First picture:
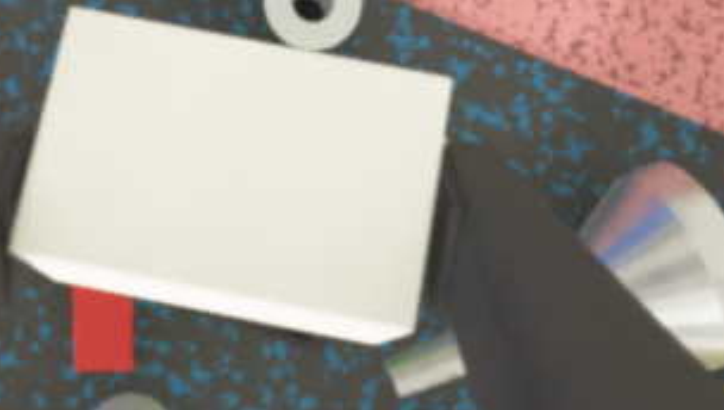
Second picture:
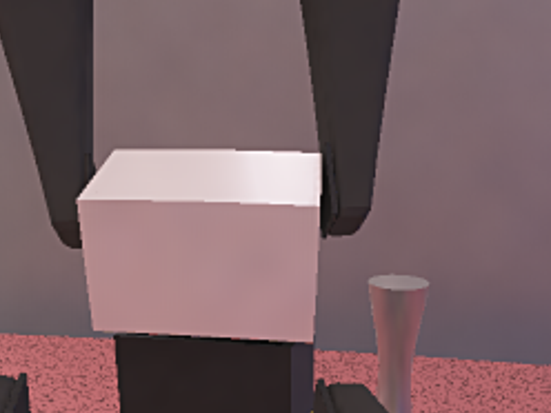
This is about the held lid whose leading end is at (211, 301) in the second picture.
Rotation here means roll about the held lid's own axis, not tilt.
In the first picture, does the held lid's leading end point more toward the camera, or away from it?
Away
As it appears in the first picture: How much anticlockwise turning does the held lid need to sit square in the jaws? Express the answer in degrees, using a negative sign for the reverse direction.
10.2
